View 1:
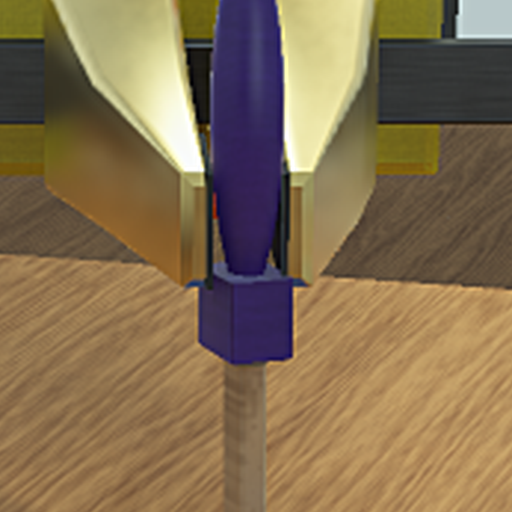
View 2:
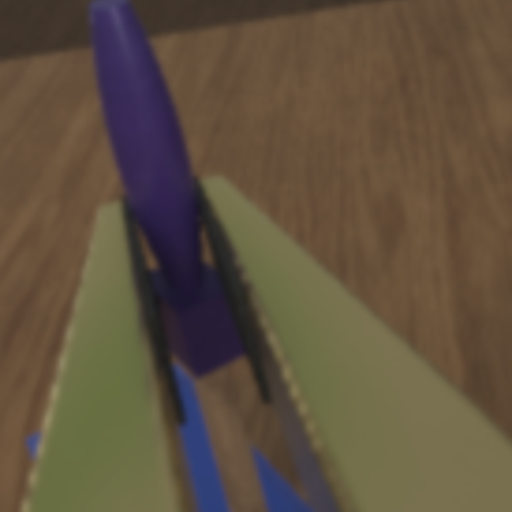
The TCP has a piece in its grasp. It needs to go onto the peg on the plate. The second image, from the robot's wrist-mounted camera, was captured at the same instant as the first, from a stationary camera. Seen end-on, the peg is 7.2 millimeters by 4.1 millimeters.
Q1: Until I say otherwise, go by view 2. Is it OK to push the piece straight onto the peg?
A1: Yes. It's lined up and straight, so guide it straight on.
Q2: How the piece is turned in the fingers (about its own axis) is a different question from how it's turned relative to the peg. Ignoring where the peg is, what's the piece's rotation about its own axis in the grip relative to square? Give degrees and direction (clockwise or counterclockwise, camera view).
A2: 19.4° counterclockwise
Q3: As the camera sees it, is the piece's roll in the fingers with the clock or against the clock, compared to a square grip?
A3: against the clock
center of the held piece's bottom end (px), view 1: [245, 352]
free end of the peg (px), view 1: [245, 360]
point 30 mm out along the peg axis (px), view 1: [246, 136]
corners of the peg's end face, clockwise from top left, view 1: [220, 355], [248, 353], [270, 365], [241, 368]
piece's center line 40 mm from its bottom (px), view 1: [247, 51]
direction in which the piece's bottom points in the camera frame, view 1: [-0.01, 0.96, 0.27]
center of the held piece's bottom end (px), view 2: [203, 345]
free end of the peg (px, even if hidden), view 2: [205, 352]
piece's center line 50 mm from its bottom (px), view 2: [114, 21]
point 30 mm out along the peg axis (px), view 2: [154, 167]
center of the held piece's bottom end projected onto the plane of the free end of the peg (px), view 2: [205, 352]
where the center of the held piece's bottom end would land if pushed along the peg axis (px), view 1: [245, 360]
